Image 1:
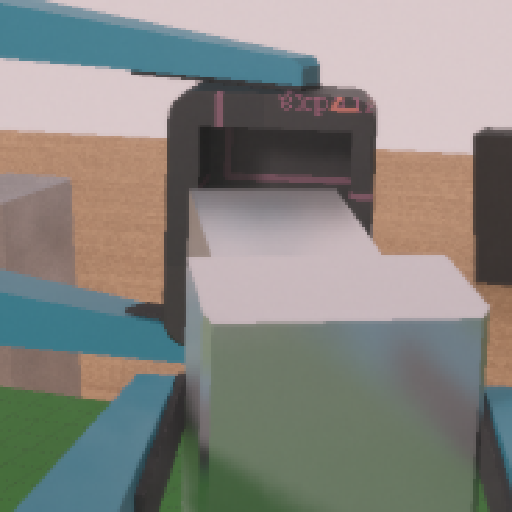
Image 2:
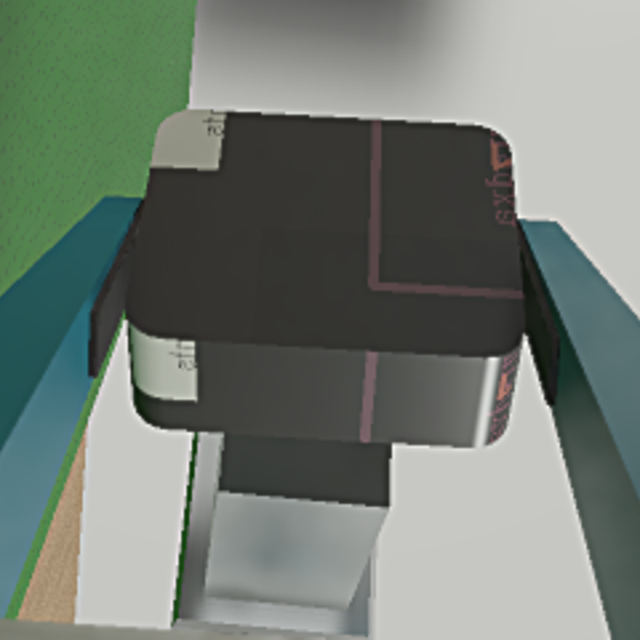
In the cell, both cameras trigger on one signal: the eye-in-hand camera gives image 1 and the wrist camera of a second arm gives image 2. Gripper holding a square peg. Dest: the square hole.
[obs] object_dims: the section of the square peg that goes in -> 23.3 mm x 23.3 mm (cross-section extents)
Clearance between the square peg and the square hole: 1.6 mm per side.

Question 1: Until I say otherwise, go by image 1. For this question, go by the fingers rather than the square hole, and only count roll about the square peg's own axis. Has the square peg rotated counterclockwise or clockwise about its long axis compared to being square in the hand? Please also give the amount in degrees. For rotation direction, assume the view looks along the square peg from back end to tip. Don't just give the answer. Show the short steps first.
Across its tip, its midline runs from [188, 260] to [332, 258]
Square in the fingers, that would run from [187, 261] to [332, 258]
So it's rolled about 0°
So: 0 deg
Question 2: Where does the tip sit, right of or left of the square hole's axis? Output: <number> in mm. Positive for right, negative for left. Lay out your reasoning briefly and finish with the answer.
Tip at [260, 259], square hole at [273, 204]
Gap along the axis ≈ 23.1 mm
Pushed straight in, it lands at [272, 232]
Its miss has a component of 0.6 px left
Scale that way ≈ 5.71 px/mm
Offset = 0.6 / 5.71 = 0.1 mm
So: -0.1
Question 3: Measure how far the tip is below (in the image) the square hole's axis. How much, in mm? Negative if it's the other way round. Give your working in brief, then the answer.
Tip at [260, 259], square hole at [273, 204]
Gap along the axis ≈ 23.1 mm
Pushed straight in, it lands at [272, 232]
Its miss has a component of 28.0 px down in the image
Scale that way ≈ 5.62 px/mm
Offset = 28.0 / 5.62 = 5.0 mm
So: 5.0
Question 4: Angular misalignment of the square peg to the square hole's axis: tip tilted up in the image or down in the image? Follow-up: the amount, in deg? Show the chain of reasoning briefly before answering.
Tip at [260, 259]
50 mm back along its center line: [311, 374]
If it were straight, that would be at [225, 342]
The difference has a component of 33.4 px down in the image
At about 7.64 px/mm, that's 33.4 / 7.64 = 4.4 mm
Its back end leans asin(4.4 / 50) = 5° that way, so its tip points up in the image
So: 5 deg up
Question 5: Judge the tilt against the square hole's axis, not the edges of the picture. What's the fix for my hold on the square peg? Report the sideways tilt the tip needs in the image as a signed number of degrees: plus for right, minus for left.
12°
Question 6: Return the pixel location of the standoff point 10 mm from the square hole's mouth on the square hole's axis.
[268, 214]
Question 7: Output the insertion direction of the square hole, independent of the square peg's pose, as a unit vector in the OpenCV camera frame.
[0.05, -0.09, 0.99]
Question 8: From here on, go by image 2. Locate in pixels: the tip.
[309, 414]
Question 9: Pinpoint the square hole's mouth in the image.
[352, 313]
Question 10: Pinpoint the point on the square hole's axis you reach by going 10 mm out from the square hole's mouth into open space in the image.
[349, 360]
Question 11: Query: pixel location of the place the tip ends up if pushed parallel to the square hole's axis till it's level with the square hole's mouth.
[314, 310]
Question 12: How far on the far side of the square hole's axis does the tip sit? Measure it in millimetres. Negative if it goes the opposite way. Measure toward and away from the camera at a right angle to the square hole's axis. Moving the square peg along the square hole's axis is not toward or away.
0.0
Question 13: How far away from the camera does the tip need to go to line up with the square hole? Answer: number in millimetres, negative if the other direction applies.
0.0
